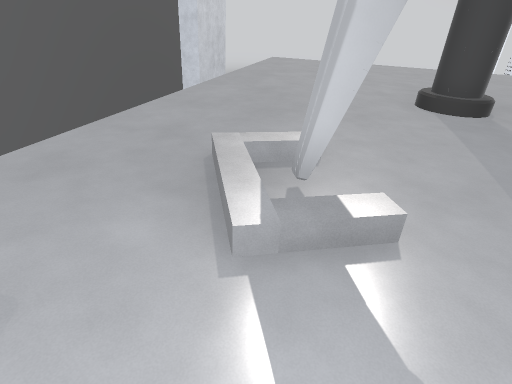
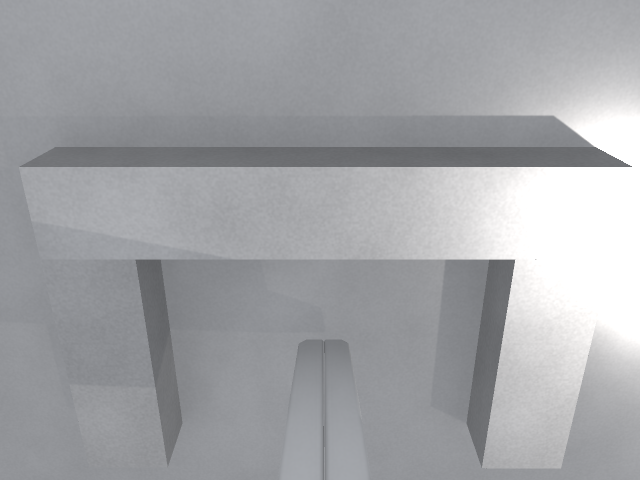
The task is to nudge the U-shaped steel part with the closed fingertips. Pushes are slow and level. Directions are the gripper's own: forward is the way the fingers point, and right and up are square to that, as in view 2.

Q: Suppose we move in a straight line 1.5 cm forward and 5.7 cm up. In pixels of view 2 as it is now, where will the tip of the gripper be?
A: (320, 104)

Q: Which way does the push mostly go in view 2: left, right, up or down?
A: up

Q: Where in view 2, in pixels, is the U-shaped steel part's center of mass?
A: (324, 281)

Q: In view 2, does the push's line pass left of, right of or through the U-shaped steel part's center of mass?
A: Through it

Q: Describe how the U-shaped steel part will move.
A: It slides along with almost no turn.

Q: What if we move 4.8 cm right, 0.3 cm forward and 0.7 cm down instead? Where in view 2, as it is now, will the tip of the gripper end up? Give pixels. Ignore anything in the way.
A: (510, 354)
